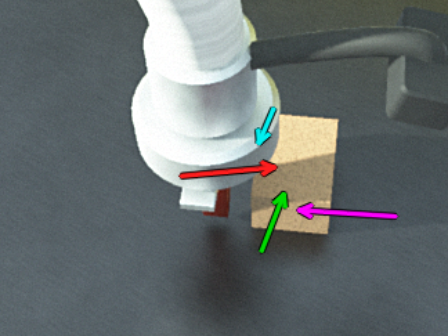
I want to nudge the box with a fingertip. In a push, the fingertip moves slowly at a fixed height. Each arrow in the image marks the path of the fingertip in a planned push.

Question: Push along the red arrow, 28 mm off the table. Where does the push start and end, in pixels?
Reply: From (181, 175) to (273, 167)

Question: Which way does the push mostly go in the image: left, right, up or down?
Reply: right

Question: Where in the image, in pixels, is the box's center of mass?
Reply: (294, 173)

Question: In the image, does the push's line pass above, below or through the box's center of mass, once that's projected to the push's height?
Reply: Through it

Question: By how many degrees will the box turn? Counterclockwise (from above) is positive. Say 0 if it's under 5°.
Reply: 0
